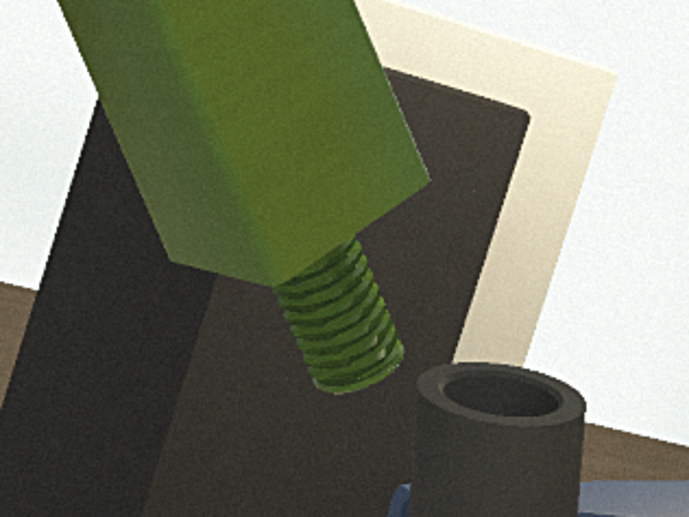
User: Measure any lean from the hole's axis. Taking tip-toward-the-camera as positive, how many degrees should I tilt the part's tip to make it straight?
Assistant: 10 degrees
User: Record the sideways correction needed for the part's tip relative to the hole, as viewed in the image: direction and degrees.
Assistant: Left, 24°
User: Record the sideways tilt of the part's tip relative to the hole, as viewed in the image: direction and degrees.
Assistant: Right, 24°
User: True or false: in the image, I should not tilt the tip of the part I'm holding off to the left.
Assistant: False
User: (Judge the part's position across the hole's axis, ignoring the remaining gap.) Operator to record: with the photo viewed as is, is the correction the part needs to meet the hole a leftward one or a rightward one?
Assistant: Rightward
